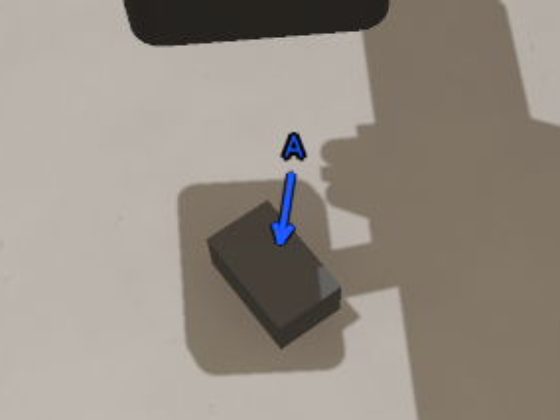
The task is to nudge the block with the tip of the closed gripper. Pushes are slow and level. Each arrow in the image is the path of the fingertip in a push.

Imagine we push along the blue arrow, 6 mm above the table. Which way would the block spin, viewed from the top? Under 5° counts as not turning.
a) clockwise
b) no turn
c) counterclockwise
c
